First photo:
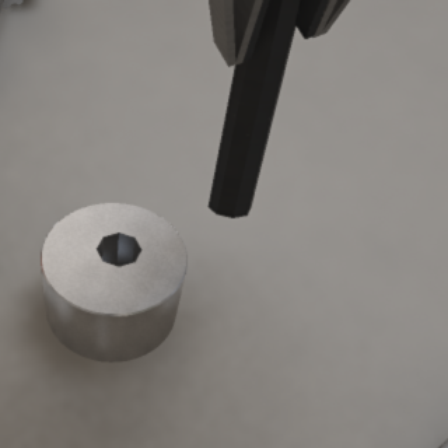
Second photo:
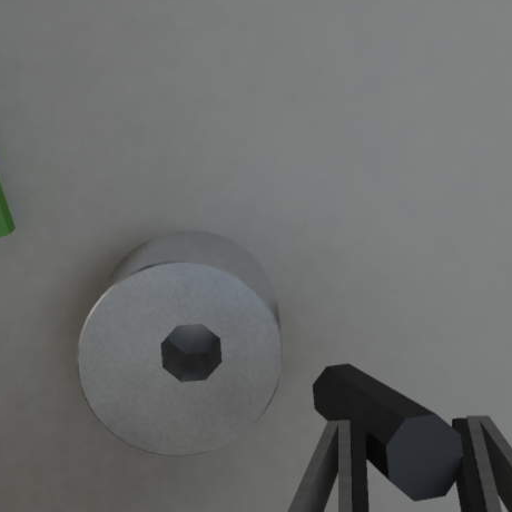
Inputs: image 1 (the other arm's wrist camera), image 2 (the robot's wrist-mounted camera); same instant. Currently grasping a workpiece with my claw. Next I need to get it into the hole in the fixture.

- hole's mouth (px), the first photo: [119, 249]
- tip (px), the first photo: [229, 207]
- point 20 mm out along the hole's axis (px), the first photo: [122, 202]
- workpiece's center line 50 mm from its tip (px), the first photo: [270, 21]
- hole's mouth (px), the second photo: [191, 352]
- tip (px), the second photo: [340, 393]
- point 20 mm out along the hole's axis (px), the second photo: [185, 391]
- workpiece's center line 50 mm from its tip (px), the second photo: [409, 445]
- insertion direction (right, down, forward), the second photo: [-0.11, -0.10, 0.99]
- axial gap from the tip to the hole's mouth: 13.0 mm
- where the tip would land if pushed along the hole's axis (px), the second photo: [333, 368]
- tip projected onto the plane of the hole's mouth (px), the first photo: [220, 237]

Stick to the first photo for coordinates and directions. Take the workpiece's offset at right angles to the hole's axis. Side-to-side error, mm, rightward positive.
30.8 mm

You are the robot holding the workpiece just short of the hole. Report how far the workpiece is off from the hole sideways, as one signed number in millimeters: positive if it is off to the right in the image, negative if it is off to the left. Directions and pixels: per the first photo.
+30.8 mm

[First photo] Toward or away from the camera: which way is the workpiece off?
Away from the camera

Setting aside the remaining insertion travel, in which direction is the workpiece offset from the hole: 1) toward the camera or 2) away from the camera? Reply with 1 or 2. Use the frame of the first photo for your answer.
2

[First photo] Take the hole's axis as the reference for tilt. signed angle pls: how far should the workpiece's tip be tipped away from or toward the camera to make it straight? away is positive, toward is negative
+16°

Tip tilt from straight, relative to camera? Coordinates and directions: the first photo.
16° toward the camera.
